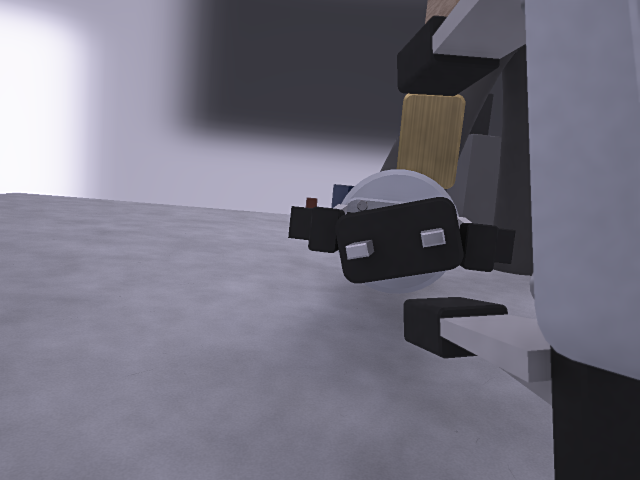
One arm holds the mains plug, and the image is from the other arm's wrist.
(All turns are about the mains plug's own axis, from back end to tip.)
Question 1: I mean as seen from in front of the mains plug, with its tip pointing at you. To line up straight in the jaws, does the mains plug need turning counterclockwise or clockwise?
Clockwise

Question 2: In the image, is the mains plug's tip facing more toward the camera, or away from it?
Toward

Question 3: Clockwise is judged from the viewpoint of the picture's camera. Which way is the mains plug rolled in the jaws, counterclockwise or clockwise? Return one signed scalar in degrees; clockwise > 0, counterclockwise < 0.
-16.6
